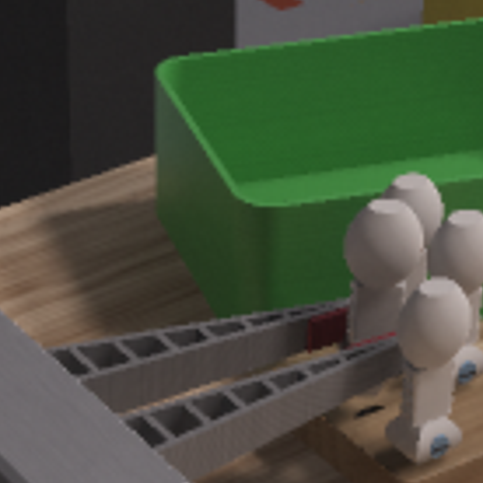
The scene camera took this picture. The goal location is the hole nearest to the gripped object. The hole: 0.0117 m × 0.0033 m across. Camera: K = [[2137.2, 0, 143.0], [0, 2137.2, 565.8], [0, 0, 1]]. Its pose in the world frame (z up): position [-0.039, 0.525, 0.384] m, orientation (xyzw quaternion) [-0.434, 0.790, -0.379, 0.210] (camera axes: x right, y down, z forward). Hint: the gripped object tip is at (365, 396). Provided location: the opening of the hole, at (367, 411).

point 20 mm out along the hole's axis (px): (372, 355)
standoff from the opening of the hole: 6.0 mm
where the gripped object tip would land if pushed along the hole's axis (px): (364, 412)

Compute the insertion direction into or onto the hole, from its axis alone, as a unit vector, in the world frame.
[0.00, 0.00, -1.00]

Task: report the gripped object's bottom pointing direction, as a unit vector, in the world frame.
[0.00, 0.04, -1.00]

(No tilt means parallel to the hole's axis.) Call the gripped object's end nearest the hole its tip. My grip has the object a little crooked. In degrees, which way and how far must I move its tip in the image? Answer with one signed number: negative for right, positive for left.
-2°

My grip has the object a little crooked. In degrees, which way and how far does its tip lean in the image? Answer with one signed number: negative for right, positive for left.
2°

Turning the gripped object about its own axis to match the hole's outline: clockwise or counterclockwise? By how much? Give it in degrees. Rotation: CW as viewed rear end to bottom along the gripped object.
Unclear from this view: somewhere between 15° clockwise and 31° counterclockwise. I'd look again from closer, or from another side.

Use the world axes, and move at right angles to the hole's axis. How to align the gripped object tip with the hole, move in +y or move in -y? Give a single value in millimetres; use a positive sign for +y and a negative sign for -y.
-1.3

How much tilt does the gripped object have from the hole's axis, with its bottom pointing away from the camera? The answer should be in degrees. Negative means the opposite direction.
-1
